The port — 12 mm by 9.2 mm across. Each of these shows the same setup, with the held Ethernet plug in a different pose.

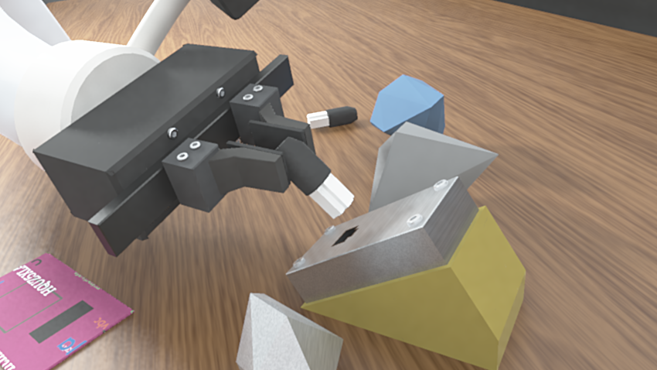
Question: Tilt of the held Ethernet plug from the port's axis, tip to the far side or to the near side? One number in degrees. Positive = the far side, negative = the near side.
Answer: 0
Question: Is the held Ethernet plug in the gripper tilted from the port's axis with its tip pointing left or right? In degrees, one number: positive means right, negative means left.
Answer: 12
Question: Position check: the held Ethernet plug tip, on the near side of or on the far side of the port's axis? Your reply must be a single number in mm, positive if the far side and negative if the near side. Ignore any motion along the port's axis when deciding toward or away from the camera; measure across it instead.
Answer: 1.4
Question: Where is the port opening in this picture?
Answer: (345, 236)

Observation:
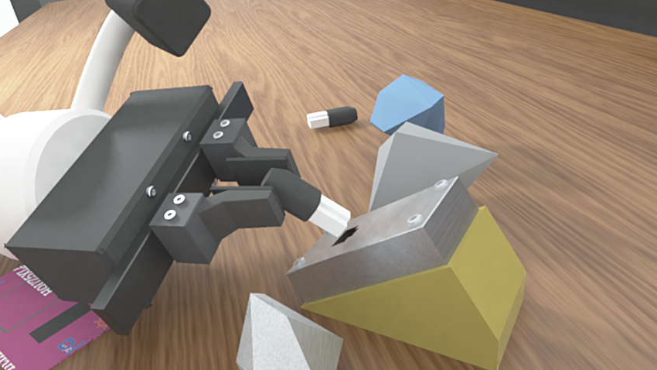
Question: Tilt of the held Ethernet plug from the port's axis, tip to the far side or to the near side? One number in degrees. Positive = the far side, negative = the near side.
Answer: 6
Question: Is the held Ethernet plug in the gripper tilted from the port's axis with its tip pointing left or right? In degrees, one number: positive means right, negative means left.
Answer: 24
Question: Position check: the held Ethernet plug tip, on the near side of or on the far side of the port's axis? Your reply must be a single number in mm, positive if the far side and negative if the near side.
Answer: -2.6
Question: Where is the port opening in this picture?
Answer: (345, 236)

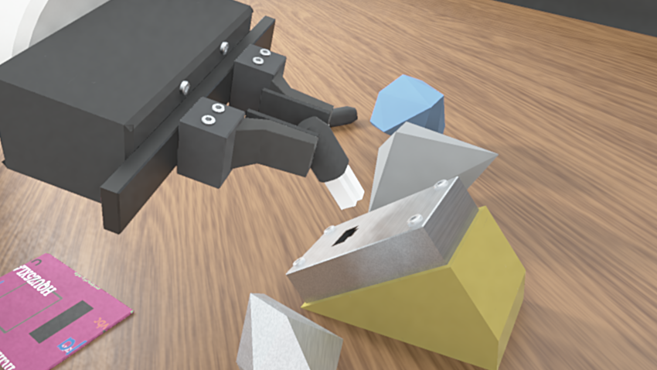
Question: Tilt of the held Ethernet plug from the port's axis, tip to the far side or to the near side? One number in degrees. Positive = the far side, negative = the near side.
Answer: 18
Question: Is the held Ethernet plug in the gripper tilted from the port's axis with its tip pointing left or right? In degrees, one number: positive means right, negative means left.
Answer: -1
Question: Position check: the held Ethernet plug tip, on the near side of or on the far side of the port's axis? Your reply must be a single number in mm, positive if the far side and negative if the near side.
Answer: -6.8
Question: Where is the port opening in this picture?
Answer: (345, 236)

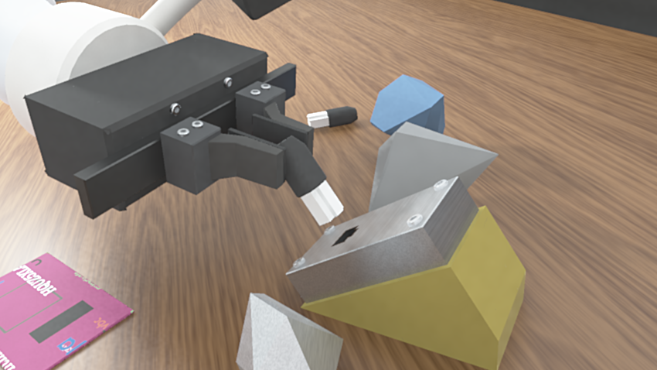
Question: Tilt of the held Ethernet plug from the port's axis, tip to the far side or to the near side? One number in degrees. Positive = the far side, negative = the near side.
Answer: 0
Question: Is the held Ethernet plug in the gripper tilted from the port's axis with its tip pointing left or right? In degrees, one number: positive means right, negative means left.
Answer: 0
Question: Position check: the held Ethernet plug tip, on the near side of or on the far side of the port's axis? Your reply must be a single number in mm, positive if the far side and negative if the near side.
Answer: 0.0
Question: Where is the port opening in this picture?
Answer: (345, 236)

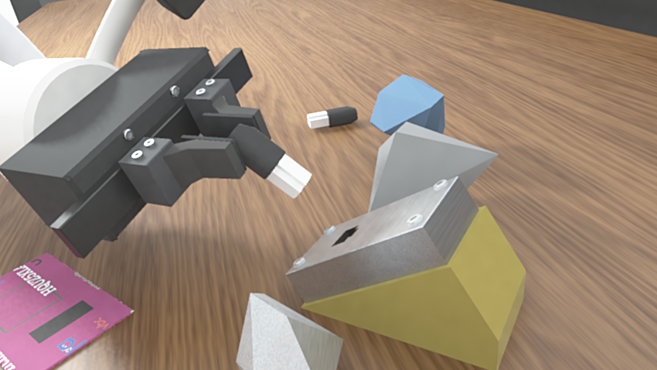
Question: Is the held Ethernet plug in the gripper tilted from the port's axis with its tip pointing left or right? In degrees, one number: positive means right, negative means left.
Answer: 19
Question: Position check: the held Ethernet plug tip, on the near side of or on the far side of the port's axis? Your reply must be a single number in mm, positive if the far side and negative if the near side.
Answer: 7.7
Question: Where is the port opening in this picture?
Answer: (345, 236)

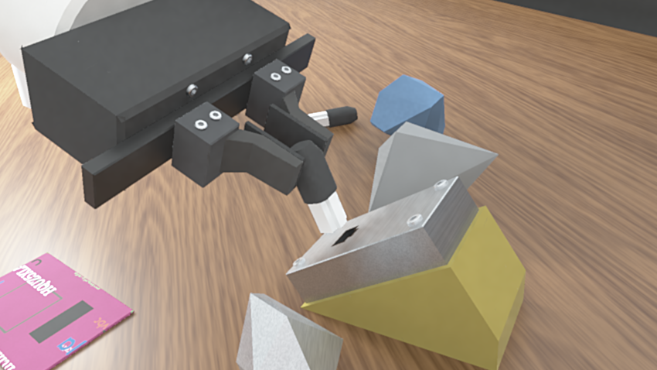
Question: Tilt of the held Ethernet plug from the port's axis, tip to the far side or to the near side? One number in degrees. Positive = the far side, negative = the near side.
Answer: 14
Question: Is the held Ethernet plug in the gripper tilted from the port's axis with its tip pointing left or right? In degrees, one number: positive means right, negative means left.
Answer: -9
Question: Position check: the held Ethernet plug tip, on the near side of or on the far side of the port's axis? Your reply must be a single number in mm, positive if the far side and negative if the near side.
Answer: -1.7
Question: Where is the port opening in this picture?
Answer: (345, 236)

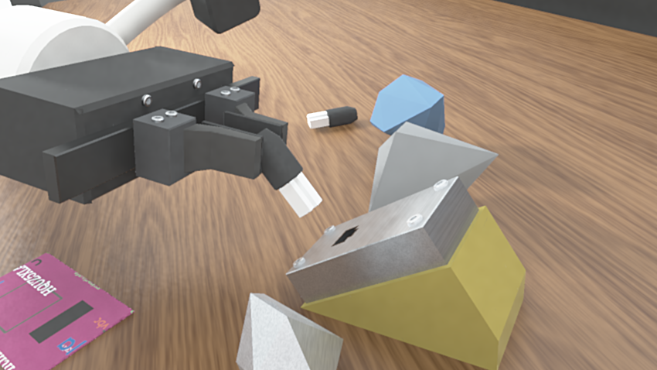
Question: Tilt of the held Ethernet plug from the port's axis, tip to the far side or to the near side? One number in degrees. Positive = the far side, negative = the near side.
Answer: -1
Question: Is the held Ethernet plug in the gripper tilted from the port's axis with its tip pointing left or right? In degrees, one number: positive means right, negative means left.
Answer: 2
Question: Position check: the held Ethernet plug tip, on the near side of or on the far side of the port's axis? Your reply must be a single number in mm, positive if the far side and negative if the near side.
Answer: -0.6
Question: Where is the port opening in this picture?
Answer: (345, 236)

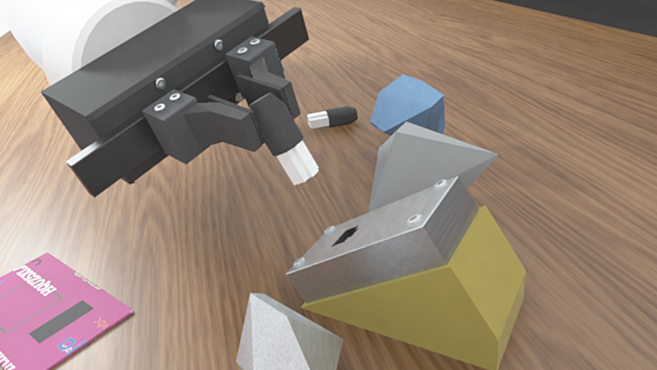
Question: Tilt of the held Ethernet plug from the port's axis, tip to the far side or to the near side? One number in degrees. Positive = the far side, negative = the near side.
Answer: 8
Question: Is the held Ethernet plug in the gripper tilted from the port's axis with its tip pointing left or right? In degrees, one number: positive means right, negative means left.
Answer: -3
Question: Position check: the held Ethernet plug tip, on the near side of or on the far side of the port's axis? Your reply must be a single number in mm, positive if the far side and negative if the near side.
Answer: 3.5
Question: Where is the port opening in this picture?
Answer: (345, 236)
